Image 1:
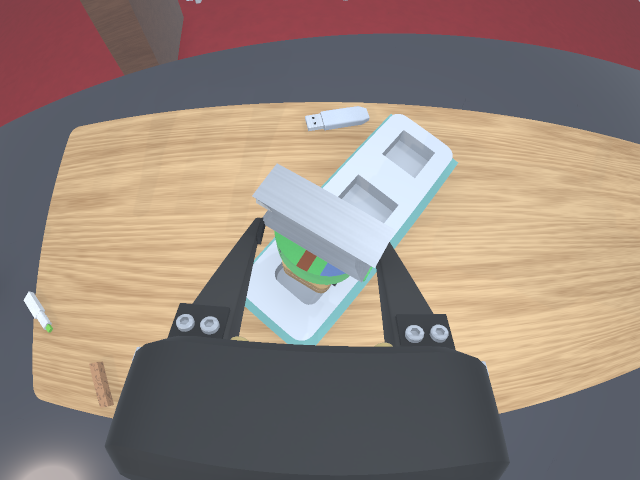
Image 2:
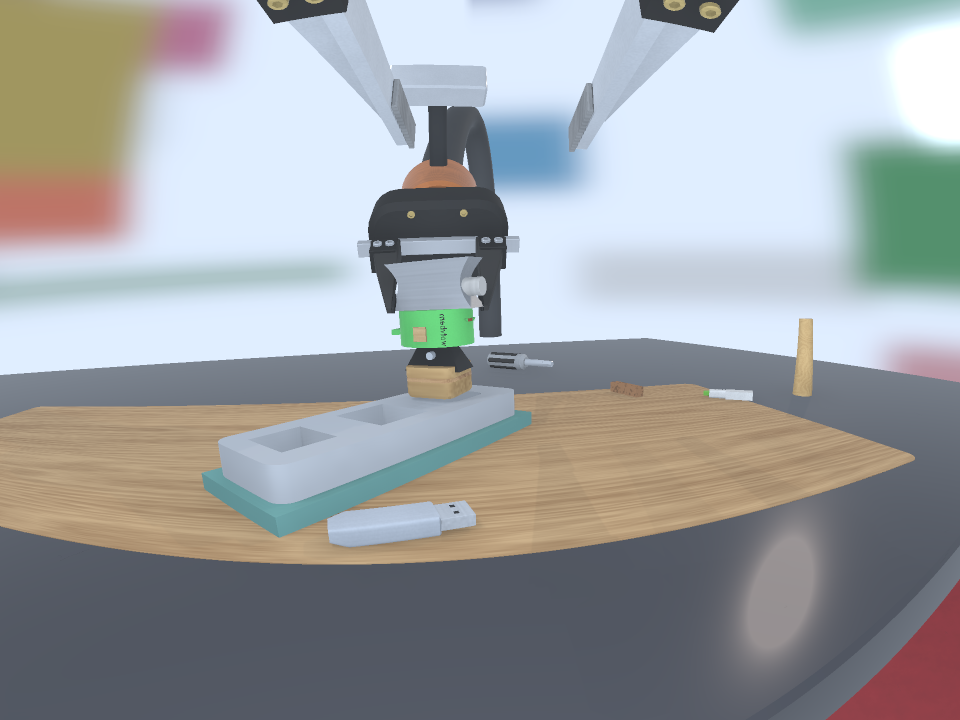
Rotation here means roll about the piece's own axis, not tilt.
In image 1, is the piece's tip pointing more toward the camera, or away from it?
Away
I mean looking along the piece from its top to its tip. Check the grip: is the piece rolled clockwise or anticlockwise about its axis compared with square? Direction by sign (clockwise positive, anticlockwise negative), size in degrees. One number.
29
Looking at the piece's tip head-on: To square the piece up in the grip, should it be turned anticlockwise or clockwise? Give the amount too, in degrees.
Clockwise, 29°
